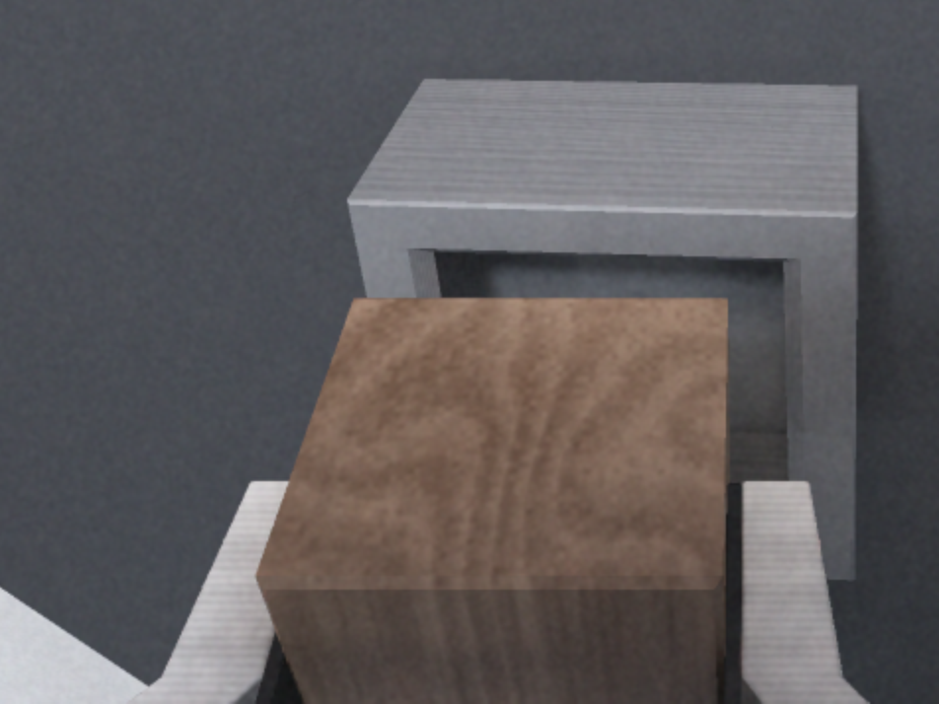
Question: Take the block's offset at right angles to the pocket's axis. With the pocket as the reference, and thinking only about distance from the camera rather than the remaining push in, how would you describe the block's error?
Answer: Closer to the camera than the target

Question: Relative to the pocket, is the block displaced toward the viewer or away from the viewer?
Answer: Toward the viewer

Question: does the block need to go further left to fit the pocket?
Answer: no

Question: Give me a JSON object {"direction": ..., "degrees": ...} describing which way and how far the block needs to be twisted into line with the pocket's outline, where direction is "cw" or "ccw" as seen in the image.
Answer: {"direction": "ccw", "degrees": 2}

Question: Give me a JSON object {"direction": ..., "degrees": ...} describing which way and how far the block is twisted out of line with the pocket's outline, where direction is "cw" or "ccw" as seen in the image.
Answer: {"direction": "cw", "degrees": 2}

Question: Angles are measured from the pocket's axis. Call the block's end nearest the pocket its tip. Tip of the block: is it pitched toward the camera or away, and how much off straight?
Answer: Toward, 6°

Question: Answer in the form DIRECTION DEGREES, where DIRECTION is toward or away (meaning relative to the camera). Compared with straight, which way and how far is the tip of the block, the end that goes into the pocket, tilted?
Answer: toward 6

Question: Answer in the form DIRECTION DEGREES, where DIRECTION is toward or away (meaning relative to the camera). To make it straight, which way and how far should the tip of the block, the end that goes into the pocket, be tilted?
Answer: away 6

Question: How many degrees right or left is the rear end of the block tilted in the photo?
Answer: 6° right.
